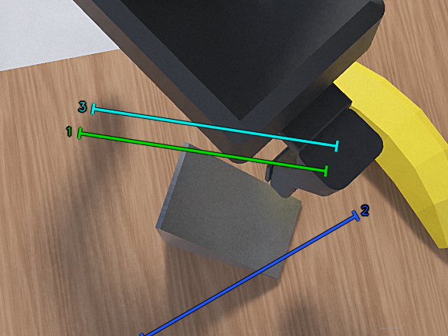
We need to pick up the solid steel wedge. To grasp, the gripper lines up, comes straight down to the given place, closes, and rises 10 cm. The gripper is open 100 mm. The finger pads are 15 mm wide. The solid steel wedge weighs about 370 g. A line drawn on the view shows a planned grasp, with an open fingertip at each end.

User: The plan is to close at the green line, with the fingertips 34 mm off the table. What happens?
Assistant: It swings in the fingers, since they grip too far from its center of mass.
